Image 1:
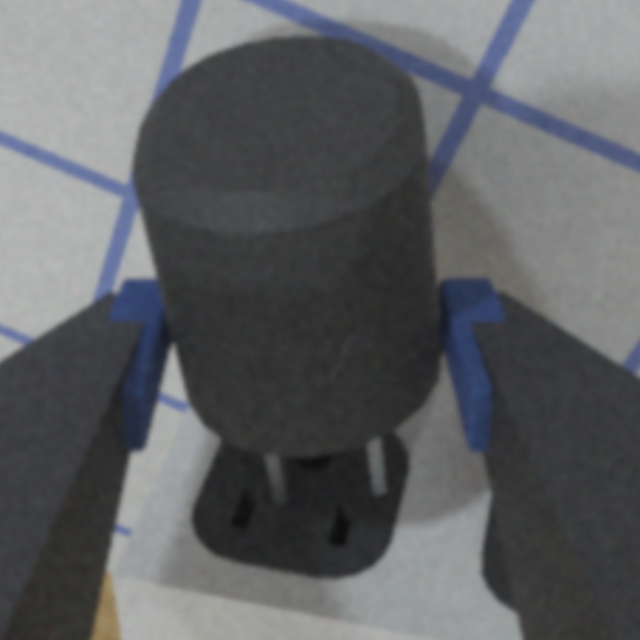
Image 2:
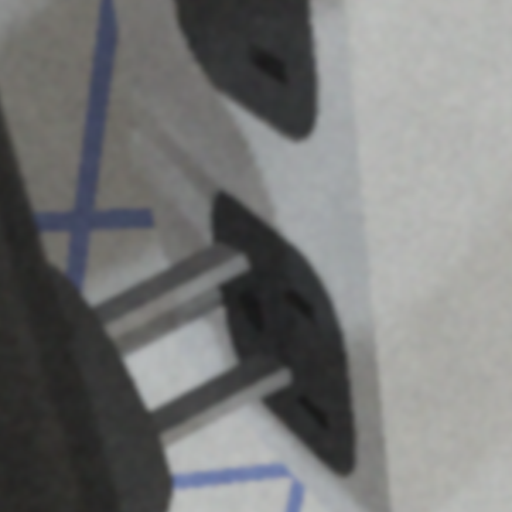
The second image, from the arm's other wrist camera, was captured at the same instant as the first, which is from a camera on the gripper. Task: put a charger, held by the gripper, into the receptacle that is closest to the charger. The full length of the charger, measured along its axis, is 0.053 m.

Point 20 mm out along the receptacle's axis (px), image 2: [97, 405]
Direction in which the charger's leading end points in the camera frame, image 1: [0.12, 0.78, 0.62]
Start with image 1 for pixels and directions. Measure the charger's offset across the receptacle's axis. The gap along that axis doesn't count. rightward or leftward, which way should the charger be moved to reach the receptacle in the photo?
leftward
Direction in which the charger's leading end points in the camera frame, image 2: [0.88, -0.46, 0.12]
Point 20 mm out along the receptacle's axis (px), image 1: [302, 373]
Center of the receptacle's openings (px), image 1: [303, 486]
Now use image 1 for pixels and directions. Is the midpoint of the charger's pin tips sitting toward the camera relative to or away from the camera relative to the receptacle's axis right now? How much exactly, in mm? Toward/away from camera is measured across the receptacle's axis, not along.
Away, 4 mm
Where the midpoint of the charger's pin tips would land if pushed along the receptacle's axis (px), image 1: [329, 463]
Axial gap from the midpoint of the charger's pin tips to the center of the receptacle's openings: 2 mm
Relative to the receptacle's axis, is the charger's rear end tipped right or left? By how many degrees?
Left, 7°
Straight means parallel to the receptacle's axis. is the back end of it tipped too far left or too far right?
left
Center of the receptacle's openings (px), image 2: [278, 332]
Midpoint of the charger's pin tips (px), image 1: [329, 453]
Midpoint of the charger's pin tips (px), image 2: [237, 297]
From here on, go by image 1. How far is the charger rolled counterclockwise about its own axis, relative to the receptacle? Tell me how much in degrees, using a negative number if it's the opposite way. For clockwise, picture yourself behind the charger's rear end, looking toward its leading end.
14
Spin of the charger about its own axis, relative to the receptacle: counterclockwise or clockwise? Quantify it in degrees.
Counterclockwise, 14°
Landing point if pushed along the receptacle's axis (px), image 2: [252, 291]
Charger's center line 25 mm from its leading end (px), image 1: [306, 307]
